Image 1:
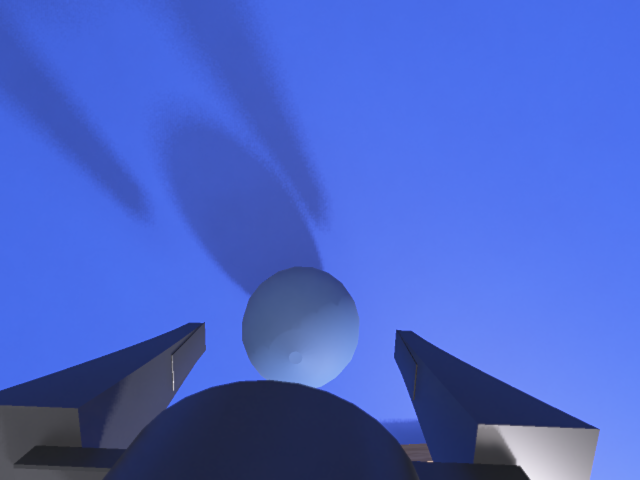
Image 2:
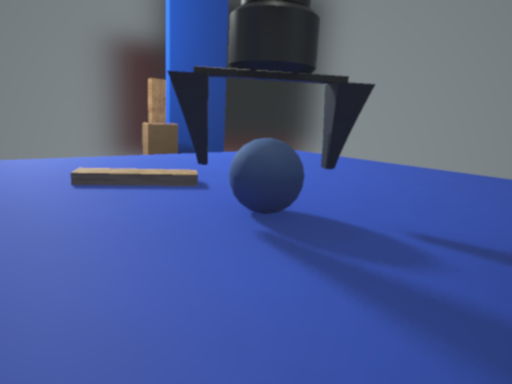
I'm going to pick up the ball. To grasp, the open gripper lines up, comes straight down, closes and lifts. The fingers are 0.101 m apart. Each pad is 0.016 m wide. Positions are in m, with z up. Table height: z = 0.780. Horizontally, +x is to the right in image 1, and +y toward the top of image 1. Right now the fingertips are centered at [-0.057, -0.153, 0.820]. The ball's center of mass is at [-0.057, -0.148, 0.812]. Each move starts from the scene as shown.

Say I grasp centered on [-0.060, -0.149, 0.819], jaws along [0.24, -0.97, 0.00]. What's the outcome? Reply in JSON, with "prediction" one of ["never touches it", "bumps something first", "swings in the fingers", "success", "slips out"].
{"prediction": "success"}

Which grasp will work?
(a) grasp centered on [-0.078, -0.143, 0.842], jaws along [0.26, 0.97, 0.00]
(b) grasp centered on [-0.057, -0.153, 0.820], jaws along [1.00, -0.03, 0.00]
(b)

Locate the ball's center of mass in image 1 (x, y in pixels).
[301, 324]

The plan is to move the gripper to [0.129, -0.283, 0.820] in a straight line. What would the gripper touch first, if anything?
The ball

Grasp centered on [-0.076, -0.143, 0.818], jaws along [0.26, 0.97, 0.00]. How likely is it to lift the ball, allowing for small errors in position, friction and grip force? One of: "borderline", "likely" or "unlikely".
borderline

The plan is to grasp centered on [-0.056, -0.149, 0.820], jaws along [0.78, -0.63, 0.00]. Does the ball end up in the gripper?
Yes

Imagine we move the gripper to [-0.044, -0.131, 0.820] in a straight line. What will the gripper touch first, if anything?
Nothing

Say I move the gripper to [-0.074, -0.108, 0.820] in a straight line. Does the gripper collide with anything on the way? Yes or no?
No

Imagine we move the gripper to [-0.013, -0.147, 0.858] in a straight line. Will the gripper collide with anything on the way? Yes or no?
No
